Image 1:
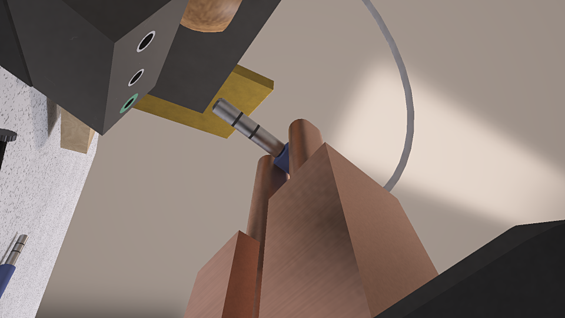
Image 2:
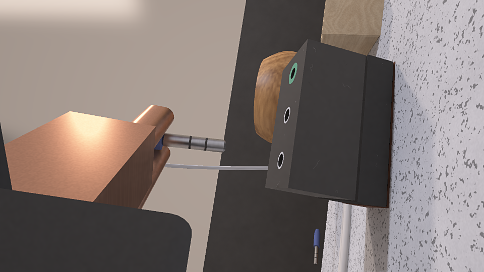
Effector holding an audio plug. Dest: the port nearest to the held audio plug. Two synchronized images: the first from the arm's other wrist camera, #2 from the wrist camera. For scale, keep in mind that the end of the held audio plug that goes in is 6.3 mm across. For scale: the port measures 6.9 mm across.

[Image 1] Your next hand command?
Tilt the audio plug's tail end 3° toward the bottom of the picture and 4° to the far side, pivoting on its tip. Move the audio plug 1 mm toward the top of the picture and 1 mm to the near side. Then guide it straight in.

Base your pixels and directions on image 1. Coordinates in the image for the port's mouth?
(146, 41)

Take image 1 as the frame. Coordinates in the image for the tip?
(215, 103)

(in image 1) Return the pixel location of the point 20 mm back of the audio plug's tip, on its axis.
(260, 136)

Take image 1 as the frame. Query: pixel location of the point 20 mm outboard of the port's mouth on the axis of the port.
(196, 83)

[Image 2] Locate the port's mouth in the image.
(280, 160)

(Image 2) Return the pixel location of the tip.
(225, 146)

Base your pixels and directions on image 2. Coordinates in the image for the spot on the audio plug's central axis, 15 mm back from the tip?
(194, 142)

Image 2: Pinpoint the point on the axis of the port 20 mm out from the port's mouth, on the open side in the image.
(242, 152)

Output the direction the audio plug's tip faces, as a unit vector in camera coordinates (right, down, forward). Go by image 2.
[0.98, 0.12, 0.16]

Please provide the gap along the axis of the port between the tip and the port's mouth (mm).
29

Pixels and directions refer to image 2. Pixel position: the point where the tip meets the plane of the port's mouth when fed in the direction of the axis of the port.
(281, 157)

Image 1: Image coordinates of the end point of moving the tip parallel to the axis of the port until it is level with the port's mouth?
(145, 44)

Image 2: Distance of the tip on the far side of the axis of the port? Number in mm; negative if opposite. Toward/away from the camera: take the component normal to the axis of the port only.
0
